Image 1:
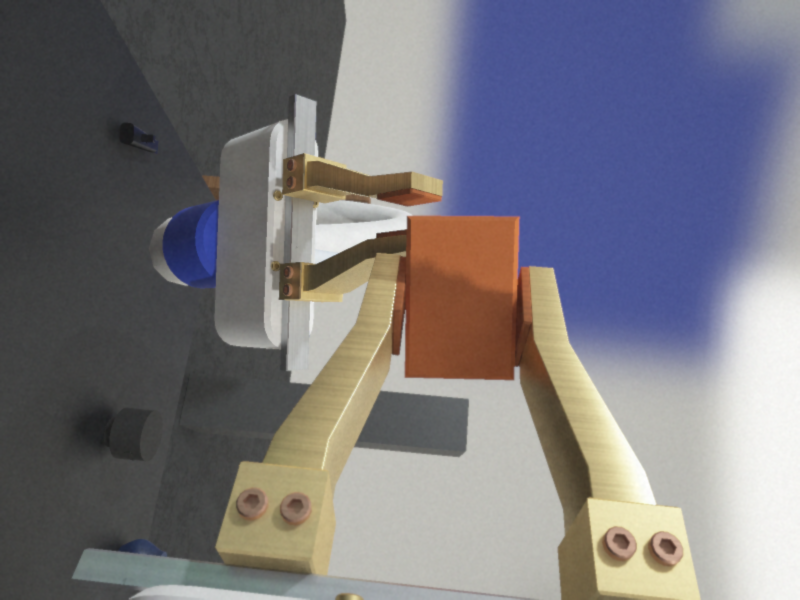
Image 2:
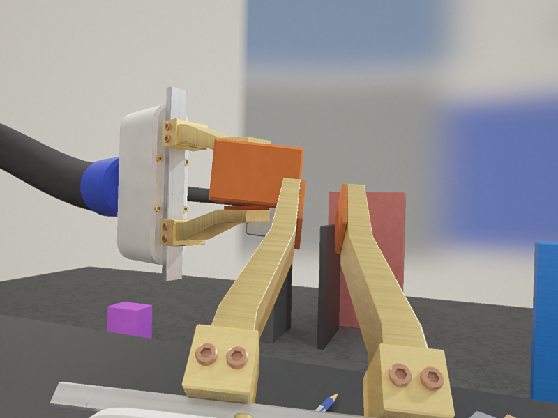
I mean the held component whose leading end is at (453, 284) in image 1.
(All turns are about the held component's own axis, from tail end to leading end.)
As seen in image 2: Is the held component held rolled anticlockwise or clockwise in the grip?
Clockwise

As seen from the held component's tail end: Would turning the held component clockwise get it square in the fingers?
Yes

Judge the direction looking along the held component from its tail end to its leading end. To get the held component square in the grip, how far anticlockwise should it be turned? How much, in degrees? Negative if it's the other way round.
-4

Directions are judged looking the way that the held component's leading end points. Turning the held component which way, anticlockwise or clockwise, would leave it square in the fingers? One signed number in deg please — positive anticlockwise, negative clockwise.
-4

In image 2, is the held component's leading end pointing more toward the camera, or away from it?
Toward
